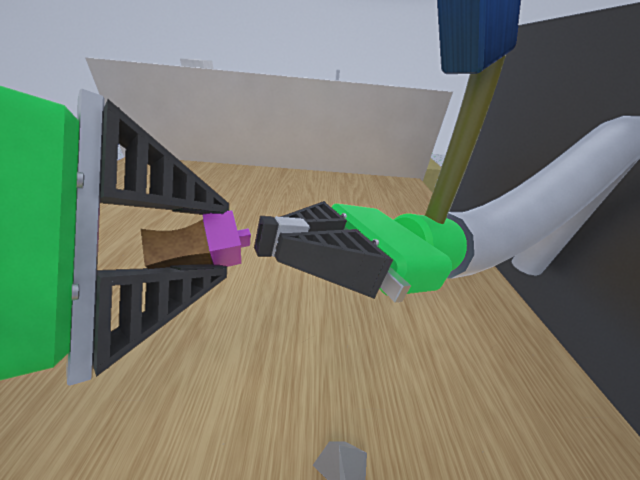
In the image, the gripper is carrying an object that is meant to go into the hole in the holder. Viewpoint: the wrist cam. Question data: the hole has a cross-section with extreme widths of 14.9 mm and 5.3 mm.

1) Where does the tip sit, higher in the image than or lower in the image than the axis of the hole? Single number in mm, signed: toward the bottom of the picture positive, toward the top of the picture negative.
0.4
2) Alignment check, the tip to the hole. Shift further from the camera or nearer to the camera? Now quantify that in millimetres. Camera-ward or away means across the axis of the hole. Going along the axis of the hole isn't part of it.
nearer, 7.9 mm
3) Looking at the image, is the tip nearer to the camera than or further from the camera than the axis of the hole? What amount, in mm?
further, 7.9 mm
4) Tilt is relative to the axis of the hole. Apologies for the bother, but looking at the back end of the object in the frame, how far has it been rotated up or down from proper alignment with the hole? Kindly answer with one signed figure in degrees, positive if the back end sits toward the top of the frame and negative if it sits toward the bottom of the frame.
-14°
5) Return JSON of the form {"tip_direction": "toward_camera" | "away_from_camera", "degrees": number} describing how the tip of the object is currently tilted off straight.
{"tip_direction": "toward_camera", "degrees": 7}
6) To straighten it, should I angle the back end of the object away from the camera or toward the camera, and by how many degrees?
Toward the camera, 7 degrees
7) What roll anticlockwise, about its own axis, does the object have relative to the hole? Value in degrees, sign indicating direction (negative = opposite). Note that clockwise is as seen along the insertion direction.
-35
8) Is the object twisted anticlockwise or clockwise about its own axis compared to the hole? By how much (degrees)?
clockwise, 35°
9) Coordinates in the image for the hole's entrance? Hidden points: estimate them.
(258, 236)
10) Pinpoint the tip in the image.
(249, 236)
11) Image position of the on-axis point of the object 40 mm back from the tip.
(158, 254)
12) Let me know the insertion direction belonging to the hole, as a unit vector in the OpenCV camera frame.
[0.86, 0.03, 0.51]
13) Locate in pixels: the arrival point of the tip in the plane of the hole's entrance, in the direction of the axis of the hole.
(254, 236)
